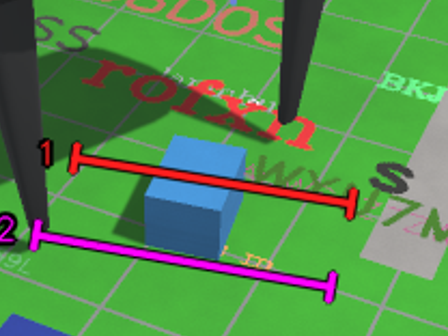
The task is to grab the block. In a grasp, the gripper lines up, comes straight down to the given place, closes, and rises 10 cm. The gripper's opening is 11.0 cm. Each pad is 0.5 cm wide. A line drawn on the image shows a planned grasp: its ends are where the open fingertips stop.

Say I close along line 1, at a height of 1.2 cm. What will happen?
It's held firmly, and lifts cleanly.
